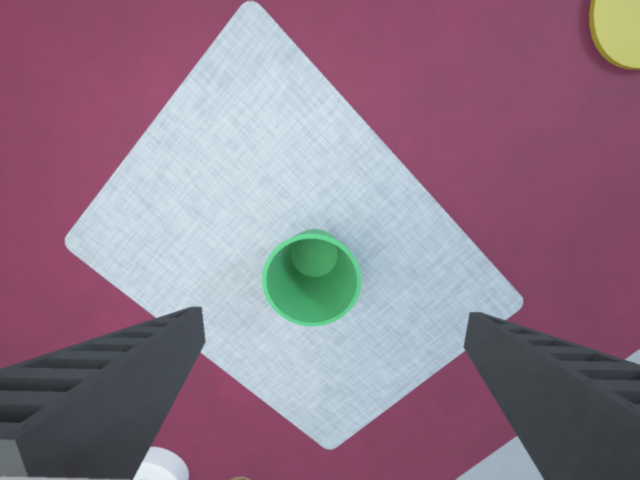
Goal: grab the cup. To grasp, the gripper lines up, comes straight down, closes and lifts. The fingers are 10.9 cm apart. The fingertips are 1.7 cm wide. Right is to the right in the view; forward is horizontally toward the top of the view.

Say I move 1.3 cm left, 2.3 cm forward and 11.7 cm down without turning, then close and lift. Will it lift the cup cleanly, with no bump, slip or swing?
No

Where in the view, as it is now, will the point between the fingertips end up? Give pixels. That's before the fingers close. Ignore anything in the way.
(312, 221)

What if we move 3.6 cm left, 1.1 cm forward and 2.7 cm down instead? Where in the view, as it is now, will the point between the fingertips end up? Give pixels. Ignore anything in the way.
(262, 275)

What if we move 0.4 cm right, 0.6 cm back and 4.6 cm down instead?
(338, 291)

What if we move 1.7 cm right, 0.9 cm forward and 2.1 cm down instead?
(368, 286)

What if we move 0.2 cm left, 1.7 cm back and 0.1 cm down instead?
(328, 360)

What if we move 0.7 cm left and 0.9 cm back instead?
(318, 346)

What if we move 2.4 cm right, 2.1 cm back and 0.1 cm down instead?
(388, 368)

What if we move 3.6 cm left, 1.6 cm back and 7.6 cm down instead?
(279, 285)
